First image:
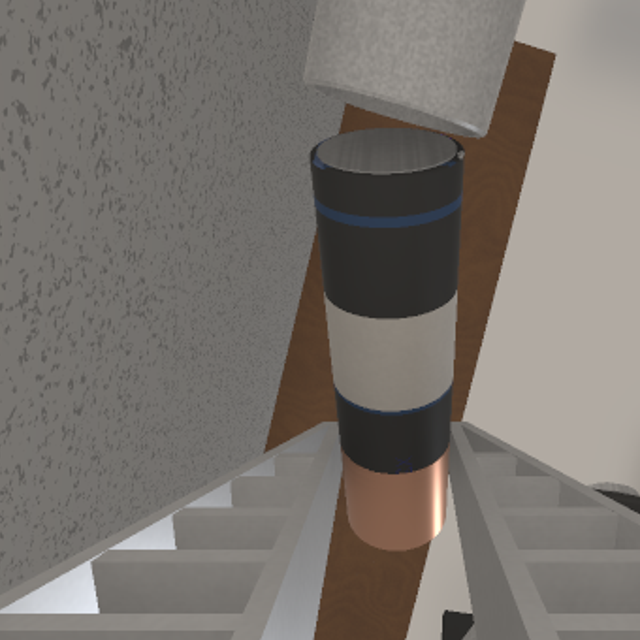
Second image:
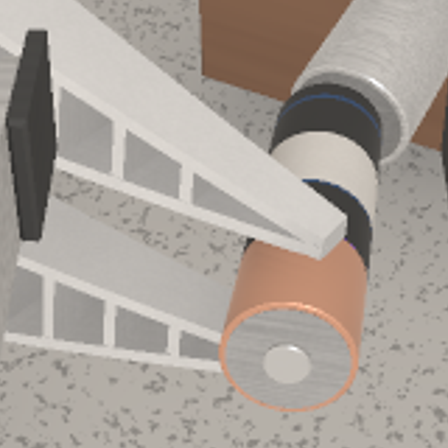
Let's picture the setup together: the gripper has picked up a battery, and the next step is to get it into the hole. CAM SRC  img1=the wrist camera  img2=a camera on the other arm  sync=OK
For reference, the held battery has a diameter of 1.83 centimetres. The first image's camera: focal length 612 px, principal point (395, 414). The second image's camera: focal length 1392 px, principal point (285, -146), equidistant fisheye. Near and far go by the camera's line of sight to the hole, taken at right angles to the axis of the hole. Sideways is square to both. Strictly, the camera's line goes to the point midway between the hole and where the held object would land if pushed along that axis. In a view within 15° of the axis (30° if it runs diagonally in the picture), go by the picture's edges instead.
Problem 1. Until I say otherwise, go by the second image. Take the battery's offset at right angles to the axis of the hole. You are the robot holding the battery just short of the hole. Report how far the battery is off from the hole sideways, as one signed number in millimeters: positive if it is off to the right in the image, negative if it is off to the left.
-1.7 mm

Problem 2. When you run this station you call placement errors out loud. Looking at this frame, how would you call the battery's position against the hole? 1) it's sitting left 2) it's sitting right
1

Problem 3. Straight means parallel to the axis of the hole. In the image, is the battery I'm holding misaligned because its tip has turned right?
No

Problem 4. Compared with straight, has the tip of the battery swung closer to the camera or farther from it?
farther

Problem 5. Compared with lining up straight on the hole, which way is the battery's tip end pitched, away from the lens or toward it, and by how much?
Away from the lens, 22°

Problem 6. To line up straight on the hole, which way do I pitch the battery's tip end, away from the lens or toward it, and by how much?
Toward the lens, 22°
